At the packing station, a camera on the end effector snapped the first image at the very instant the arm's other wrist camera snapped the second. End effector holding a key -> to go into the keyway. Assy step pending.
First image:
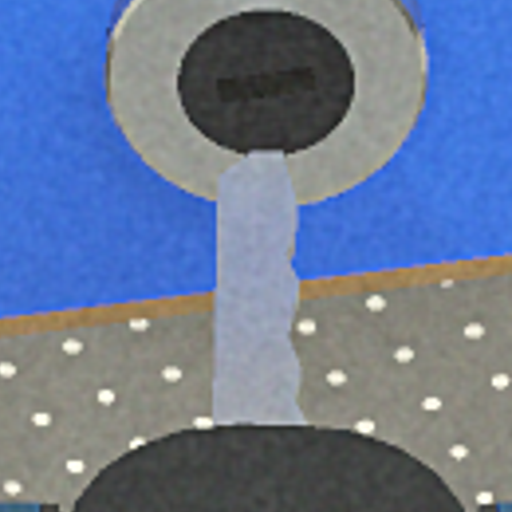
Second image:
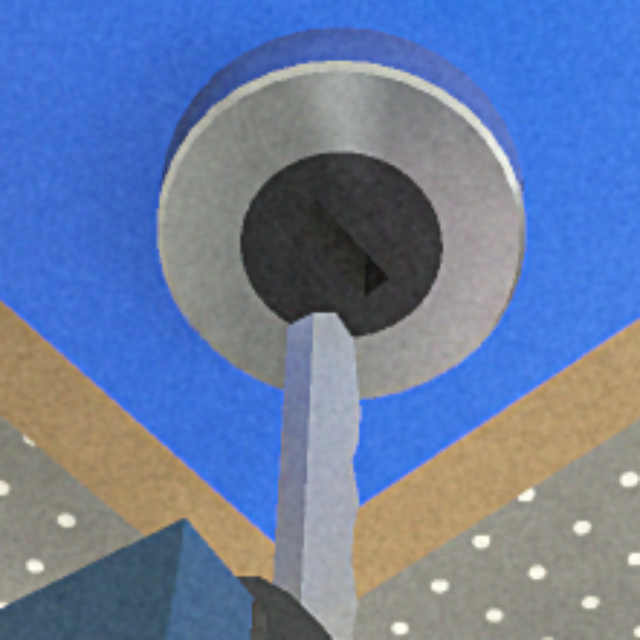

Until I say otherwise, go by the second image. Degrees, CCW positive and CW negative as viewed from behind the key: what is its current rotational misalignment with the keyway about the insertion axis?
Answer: -10°

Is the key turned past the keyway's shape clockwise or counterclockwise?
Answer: clockwise

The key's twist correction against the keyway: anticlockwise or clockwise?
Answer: The twist correction is anticlockwise.
